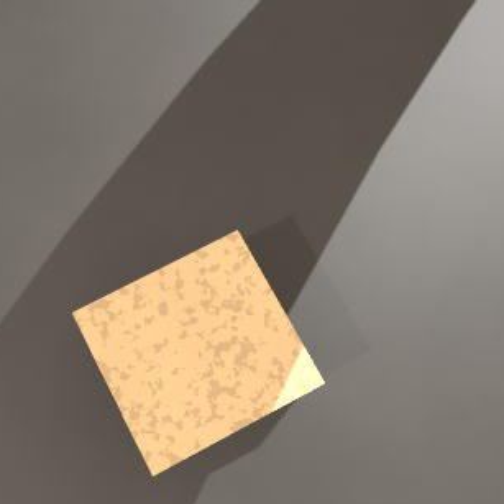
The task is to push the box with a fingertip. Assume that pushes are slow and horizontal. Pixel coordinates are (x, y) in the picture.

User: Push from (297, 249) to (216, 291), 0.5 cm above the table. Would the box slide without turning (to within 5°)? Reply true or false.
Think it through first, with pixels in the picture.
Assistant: In the picture, it goes mostly left.
The center of mass is at (195, 351).
The push's line passes above the center of mass.
Pushing left, above the center of mass, turns it counterclockwise.
Answer: false
